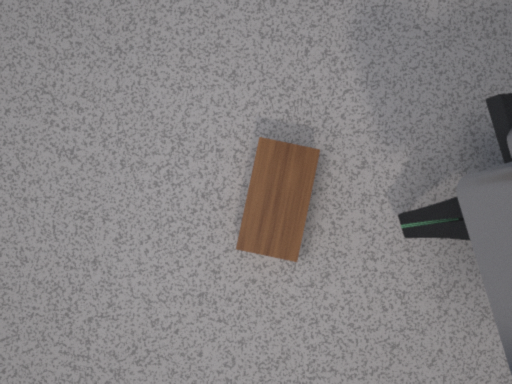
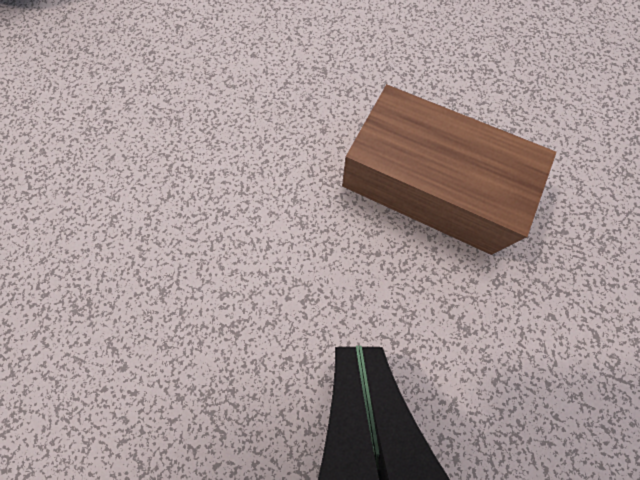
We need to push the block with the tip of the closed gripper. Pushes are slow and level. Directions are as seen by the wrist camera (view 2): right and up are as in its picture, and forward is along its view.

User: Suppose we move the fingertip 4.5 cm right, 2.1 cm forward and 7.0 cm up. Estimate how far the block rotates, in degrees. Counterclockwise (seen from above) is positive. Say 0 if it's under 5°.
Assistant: 45
